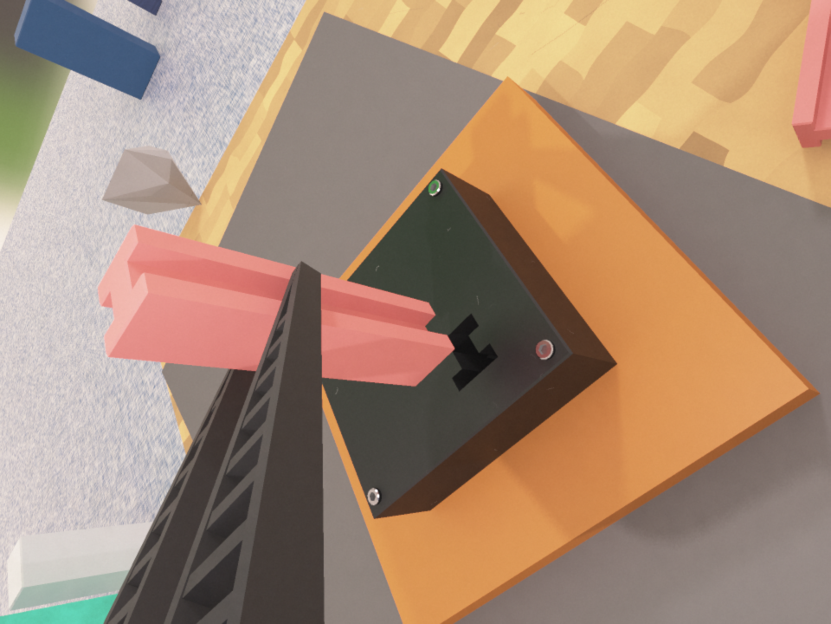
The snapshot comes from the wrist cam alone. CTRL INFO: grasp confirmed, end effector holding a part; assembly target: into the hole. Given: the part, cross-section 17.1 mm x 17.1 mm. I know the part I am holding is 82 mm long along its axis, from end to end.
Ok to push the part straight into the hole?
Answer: Yes. It's lined up and straight, so push it straight in.
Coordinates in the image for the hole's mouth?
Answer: (465, 352)
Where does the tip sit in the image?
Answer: (423, 344)
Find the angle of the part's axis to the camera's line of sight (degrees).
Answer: 42
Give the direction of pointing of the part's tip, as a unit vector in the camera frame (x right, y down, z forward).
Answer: [0.67, 0.16, 0.73]
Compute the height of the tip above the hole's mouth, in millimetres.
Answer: 20.1
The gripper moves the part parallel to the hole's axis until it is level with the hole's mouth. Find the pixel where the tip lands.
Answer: (465, 352)
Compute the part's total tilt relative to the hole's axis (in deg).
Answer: 0
